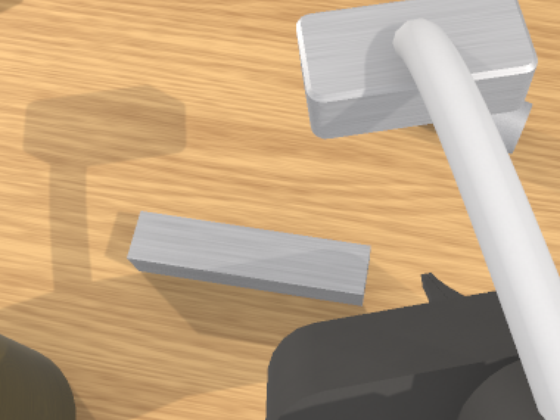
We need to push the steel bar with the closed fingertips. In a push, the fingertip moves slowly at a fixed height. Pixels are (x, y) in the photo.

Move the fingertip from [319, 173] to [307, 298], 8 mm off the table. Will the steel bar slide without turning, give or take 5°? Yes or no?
No

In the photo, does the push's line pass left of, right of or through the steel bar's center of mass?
Right of it

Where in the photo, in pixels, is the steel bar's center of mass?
[252, 258]

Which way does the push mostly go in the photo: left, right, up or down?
down
